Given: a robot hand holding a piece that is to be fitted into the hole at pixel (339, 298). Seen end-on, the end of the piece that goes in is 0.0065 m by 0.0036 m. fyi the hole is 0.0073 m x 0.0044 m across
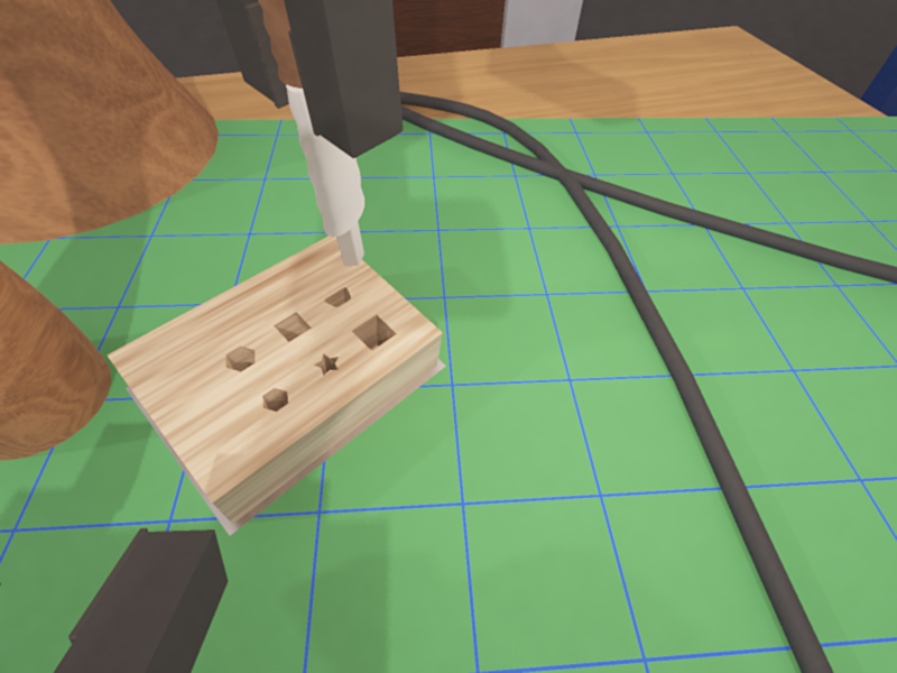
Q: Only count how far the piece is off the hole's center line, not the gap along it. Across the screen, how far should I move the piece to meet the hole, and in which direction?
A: 5 mm to the left
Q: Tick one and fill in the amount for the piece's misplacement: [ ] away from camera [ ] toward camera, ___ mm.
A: Away from camera, 2 mm
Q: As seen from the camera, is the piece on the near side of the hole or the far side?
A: far
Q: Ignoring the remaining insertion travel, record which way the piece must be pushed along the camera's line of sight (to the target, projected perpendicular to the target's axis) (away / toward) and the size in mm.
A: Toward, 2 mm
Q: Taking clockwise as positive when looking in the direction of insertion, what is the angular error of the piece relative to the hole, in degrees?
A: -32°
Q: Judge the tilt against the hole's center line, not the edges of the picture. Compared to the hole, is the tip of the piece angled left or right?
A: Right.
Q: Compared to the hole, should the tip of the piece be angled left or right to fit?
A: Left.
